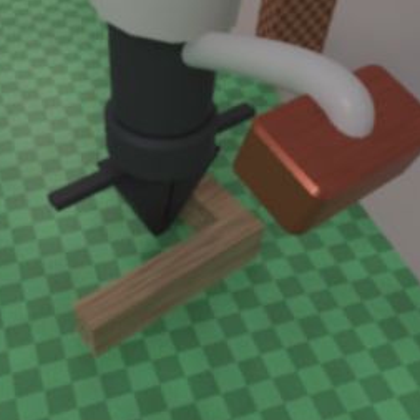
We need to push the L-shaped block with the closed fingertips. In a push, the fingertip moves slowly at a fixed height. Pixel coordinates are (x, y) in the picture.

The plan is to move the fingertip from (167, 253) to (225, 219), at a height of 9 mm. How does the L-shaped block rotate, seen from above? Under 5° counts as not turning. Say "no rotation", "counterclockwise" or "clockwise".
no rotation
